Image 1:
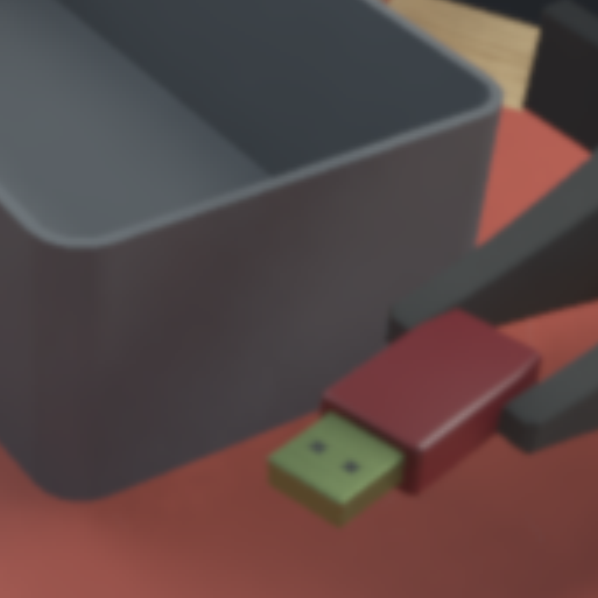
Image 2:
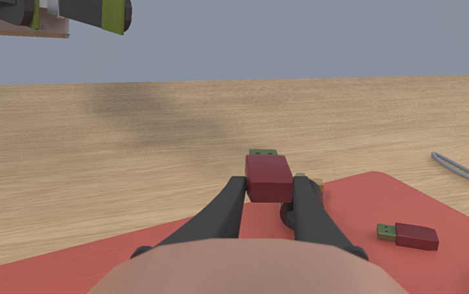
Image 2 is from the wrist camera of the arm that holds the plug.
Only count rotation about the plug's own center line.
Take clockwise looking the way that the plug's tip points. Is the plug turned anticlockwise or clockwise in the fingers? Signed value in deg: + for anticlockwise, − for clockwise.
-5
